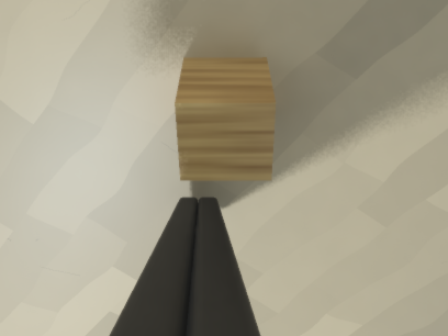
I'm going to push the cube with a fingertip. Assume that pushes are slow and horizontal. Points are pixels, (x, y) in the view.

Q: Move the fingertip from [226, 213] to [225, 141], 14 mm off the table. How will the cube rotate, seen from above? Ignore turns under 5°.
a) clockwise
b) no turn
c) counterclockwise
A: b

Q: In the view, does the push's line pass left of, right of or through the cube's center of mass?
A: Through it

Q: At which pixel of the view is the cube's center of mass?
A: [225, 116]

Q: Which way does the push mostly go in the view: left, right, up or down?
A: up
